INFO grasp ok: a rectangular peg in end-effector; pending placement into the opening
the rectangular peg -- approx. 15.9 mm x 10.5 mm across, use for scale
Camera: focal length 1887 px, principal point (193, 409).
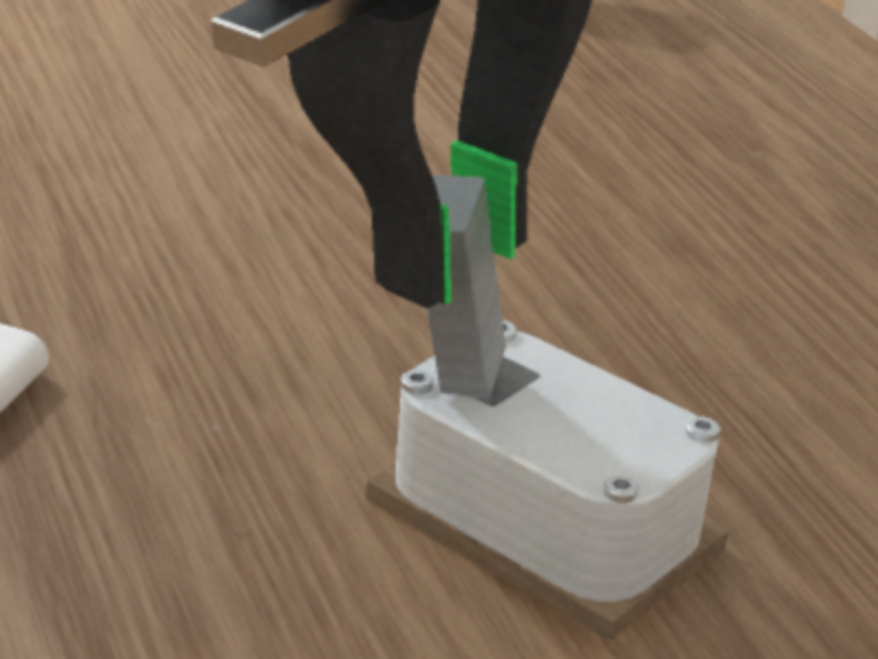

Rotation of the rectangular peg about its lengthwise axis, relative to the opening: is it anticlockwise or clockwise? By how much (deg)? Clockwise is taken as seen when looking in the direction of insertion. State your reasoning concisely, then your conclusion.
Across its leading end, its midline runs from (449, 366) to (498, 371)
Matched to the opening, that would run from (454, 359) to (493, 378)
So it's rolled about 25° anticlockwise
=> Anticlockwise, 25 deg
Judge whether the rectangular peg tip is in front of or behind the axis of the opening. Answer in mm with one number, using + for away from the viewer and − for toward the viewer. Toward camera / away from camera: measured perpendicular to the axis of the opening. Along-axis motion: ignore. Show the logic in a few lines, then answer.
Leading end at (473, 368), opening at (496, 380)
Gap along the axis ≈ 4.0 mm
Pushed straight in, it lands at (472, 384)
Its miss has a component of 6.3 px toward the viewer
Scale that way ≈ 2.65 px/mm
Offset = 6.3 / 2.65 = 2.4 mm
=> -2.4
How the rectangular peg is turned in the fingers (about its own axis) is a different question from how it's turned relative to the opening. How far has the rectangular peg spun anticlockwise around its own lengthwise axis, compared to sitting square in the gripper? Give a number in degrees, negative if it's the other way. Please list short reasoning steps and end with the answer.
Across its leading end, its midline runs from (449, 366) to (498, 371)
Square in the fingers, that would run from (453, 359) to (493, 378)
So it's rolled about 25° anticlockwise
=> 25
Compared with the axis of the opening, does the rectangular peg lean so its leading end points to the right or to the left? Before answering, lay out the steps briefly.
Leading end at (473, 368)
30 mm back along its center line: (457, 262)
If it were straight, that would be at (485, 244)
The difference has a component of 25.8 px to the left
At about 5.08 px/mm, that's 25.8 / 5.08 = 5.1 mm
Its upper end leans asin(5.1 / 30) = 10° that way, so its leading end points to the right
=> Right
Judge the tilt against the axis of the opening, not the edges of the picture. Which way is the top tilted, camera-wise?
Toward the camera.
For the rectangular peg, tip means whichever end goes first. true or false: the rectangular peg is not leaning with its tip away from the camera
false
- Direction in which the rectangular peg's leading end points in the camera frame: [0.21, 0.69, 0.69]
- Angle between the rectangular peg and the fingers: 10 deg
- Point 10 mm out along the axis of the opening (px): (500, 340)
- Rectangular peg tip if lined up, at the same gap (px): (498, 365)
